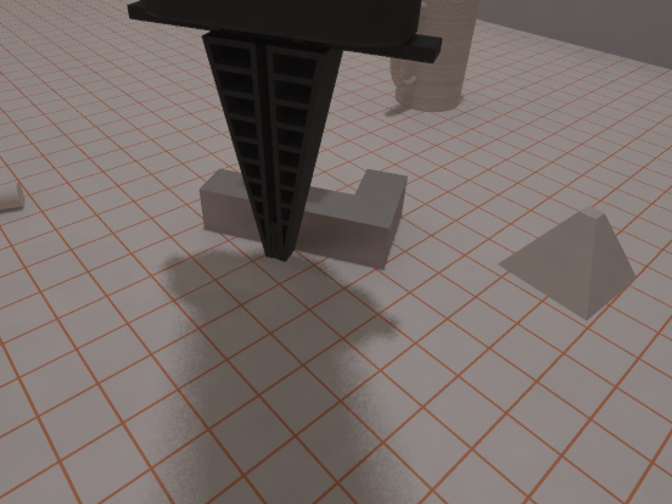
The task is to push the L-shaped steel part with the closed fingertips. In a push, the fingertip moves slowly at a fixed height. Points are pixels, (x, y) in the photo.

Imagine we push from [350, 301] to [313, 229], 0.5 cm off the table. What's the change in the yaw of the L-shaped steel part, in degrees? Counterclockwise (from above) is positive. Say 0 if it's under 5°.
0
